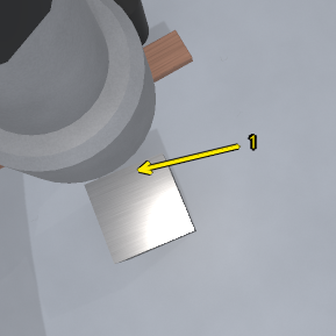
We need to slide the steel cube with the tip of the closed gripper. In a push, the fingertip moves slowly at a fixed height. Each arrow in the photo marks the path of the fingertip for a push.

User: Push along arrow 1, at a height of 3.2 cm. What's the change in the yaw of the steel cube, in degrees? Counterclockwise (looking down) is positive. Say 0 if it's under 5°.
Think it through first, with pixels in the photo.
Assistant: The push goes from [237, 146] to [140, 170].
In the photo, it goes mostly left.
The center of mass is at [144, 209].
The push's line passes above the center of mass.
Pushing left, above the center of mass, turns it counterclockwise.
Answer: 33
